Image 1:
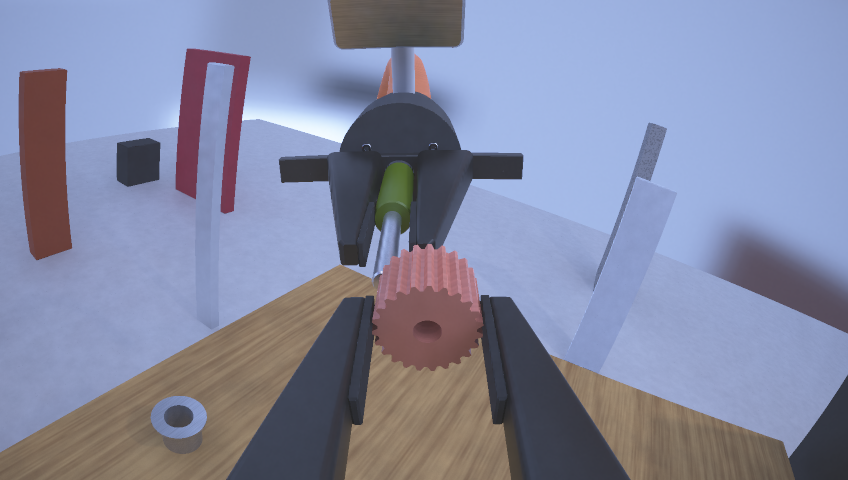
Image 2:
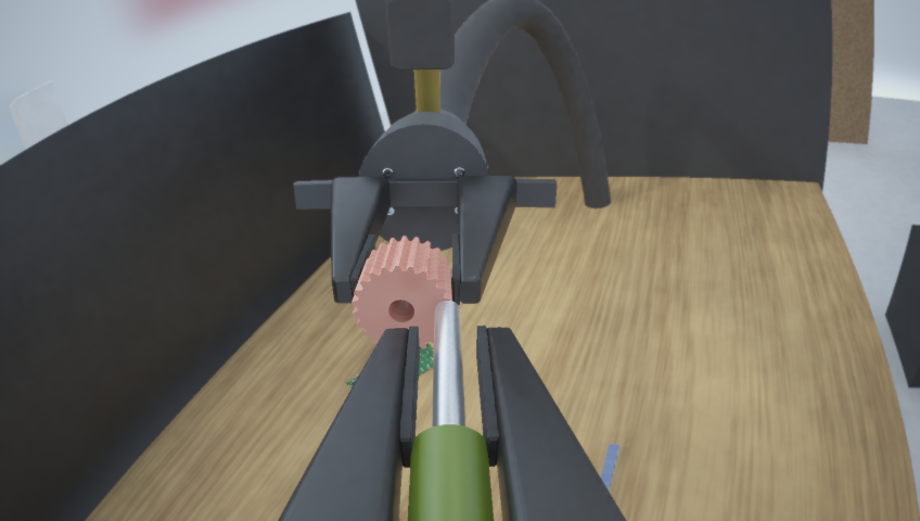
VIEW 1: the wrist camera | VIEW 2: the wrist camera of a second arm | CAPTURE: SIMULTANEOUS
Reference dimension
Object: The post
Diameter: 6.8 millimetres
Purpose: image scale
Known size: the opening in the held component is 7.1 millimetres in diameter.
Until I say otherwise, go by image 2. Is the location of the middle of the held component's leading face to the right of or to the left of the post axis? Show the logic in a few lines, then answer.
Leading end at (401, 311), post at (447, 310)
Gap along the axis ≈ 0.9 mm
Pushed straight on, it lands at (401, 313)
Its miss has a component of 46.1 px to the left
Scale that way ≈ 3.76 px/mm
Offset = 46.1 / 3.76 = 12.3 mm
=> left
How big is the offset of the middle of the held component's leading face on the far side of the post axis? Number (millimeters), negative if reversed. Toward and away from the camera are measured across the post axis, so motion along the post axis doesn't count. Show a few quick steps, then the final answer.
Image 2: leading end at (401, 311), post at (447, 310)
Image 1: leading end at (427, 286), post at (383, 282)
Let g be the gap along the axis, d the offset away from image 2's camera, and s the offset to the right in image 2
s ≈ -12.2 mm
In image 2 it looks -0.2 mm out along the axis: 0.57 g - 0.82 d - 0.07 s = -0.2
In image 1 it looks -0.5 mm out along the axis: 0.52 g + 0.83 d + 0.21 s = -0.5
Solving: g = 0.9 mm, d = 1.9 mm
=> 1.9
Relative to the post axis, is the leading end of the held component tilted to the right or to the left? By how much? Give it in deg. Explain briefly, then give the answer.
Leading end at (401, 311)
10 mm back along its center line: (404, 292)
If it were straight, that would be at (404, 291)
The difference has a component of 1.0 px to the right
At about 3.49 px/mm, that's 1.0 / 3.49 = 0.3 mm
Its rear end leans asin(0.3 / 10) = 2° that way, so its leading end points to the left
=> left, 2°
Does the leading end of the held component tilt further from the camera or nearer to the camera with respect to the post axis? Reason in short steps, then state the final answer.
Leading end at (401, 311)
10 mm back along its center line: (404, 292)
If it were straight, that would be at (404, 291)
The difference has a component of 1.6 px further from the camera
At about 2.94 px/mm, that's 1.6 / 2.94 = 0.5 mm
Its rear end leans asin(0.5 / 10) = 3° that way, so its leading end points nearer to the camera
=> nearer
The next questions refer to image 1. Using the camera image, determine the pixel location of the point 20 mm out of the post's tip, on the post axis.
(377, 324)
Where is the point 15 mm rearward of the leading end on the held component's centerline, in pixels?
(427, 320)
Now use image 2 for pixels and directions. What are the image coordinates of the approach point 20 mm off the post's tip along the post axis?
(447, 272)
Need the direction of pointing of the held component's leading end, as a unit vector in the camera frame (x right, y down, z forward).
[0.00, 0.43, -0.90]
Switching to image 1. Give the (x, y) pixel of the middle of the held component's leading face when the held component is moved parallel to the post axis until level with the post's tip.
(427, 284)
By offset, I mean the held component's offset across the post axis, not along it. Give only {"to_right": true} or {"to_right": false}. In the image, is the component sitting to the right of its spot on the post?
{"to_right": true}
